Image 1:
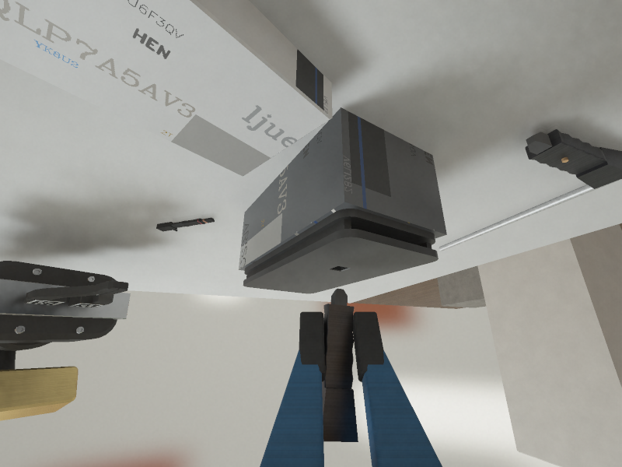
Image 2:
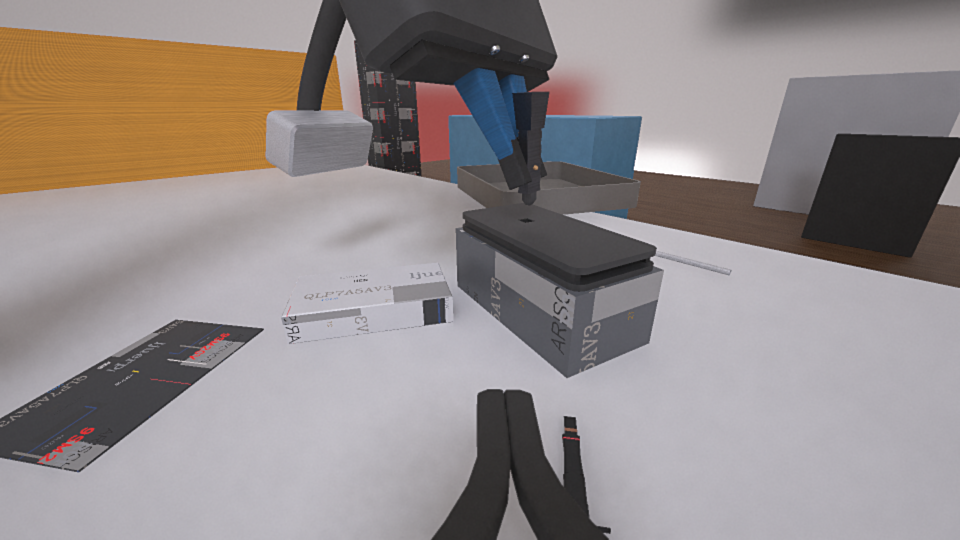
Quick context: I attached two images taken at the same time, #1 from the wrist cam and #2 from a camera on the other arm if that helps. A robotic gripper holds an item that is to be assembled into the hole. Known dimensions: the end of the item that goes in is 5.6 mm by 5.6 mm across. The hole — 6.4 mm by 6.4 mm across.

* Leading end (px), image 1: (339, 289)
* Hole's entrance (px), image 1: (339, 268)
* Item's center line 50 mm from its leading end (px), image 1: (334, 421)
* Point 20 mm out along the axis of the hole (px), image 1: (341, 314)
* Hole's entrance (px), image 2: (526, 220)
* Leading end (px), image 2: (529, 204)
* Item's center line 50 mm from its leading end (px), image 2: (530, 103)
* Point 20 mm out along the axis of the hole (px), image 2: (528, 183)
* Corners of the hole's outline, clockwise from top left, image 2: (518, 219), (527, 218), (534, 221), (525, 222)
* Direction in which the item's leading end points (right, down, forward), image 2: [0.04, 0.90, 0.44]
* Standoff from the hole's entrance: 9.1 mm
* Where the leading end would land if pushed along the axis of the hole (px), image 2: (528, 220)
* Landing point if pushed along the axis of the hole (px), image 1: (338, 269)
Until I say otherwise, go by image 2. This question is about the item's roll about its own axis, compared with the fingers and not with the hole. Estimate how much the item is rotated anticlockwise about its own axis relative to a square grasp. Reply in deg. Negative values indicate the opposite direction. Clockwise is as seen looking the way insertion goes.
-15
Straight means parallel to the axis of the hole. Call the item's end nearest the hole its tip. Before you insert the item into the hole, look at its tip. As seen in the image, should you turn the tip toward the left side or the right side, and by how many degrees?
The left side, 2 degrees
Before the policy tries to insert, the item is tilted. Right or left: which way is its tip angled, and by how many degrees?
Right, 2 degrees
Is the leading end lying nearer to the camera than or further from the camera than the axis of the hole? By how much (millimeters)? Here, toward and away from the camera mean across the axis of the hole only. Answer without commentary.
Nearer, 0.7 mm
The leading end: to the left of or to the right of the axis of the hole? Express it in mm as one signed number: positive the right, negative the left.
0.9
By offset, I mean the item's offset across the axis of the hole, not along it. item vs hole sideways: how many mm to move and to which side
0.9 mm, left
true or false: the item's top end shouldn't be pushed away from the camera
false
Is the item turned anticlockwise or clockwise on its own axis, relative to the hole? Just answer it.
Anticlockwise
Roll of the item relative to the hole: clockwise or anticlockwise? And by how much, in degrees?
Anticlockwise, 17°
